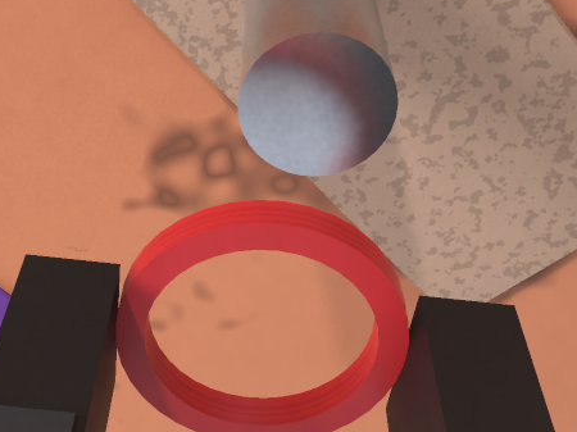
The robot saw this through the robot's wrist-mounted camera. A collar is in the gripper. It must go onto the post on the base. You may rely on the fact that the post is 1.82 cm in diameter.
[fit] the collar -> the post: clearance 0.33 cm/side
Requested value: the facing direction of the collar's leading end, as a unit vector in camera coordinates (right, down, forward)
[0.07, -0.62, 0.78]
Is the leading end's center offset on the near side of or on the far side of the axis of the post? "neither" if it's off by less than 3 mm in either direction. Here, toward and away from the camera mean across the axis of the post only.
Far side
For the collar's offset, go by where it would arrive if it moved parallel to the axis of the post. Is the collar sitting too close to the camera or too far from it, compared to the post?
Too far
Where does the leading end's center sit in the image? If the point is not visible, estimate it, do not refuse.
(260, 317)
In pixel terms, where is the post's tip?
(317, 108)
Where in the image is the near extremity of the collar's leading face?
(254, 198)
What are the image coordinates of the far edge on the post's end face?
(317, 176)
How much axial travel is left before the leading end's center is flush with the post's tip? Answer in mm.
18.2 mm
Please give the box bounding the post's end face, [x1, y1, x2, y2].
[238, 32, 397, 176]
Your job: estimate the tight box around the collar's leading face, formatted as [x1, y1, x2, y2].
[121, 198, 404, 416]
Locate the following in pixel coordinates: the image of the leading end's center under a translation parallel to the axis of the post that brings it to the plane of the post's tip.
(262, 224)
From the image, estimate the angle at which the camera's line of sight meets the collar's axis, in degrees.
40 degrees
